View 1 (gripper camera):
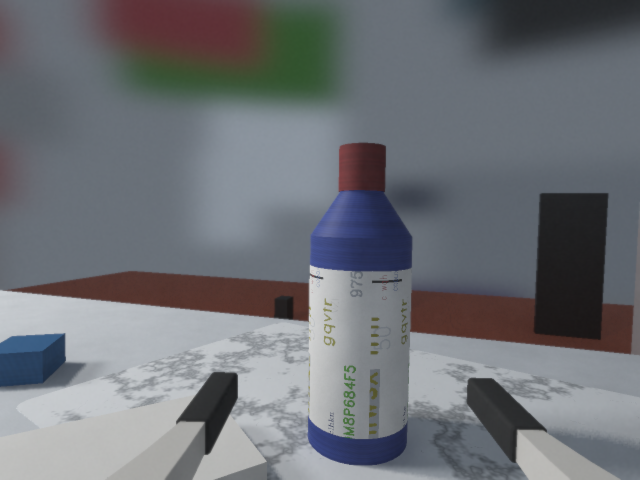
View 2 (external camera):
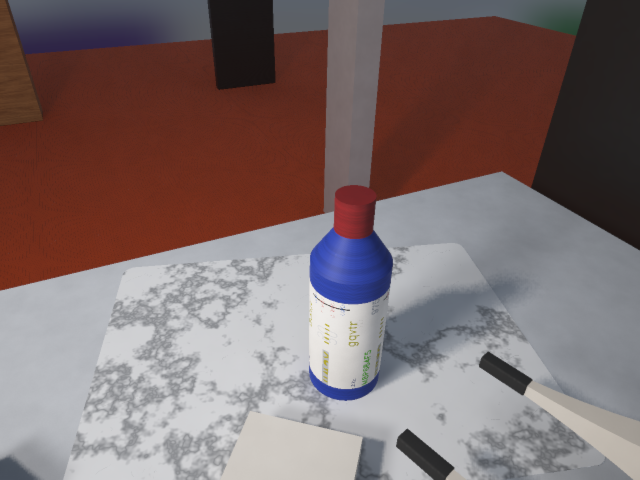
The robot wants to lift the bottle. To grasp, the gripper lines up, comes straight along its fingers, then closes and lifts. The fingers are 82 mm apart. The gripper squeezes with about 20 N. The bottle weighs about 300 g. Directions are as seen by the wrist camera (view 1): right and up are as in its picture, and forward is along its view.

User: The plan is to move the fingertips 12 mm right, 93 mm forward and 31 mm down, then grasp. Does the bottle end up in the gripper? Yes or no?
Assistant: Yes
